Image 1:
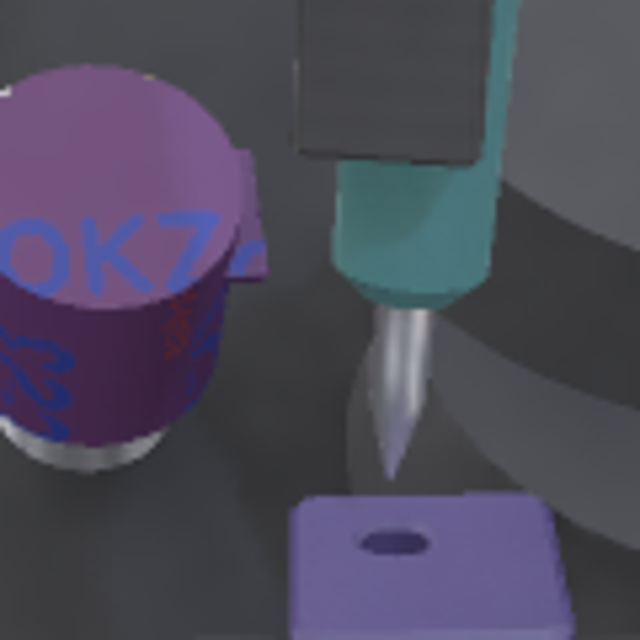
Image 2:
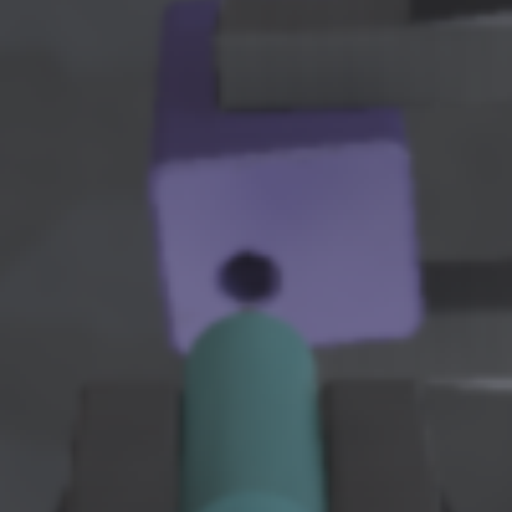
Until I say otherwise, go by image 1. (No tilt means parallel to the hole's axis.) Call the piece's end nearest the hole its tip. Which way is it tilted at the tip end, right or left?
left
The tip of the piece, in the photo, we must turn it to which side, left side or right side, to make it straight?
right
